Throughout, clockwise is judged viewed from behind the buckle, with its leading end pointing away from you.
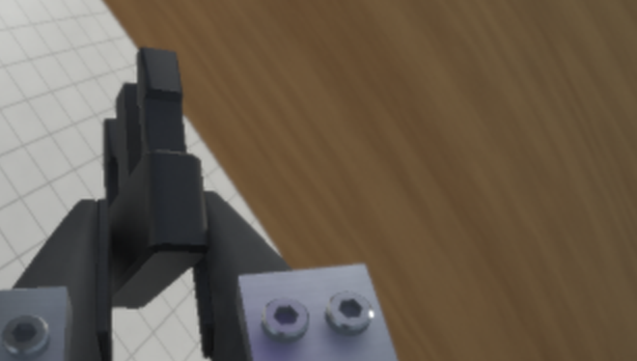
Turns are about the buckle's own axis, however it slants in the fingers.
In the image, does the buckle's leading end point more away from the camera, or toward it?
away
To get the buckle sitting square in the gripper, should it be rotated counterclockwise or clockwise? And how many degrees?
19.3° counterclockwise
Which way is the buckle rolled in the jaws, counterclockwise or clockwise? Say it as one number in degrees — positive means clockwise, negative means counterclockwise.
19.3
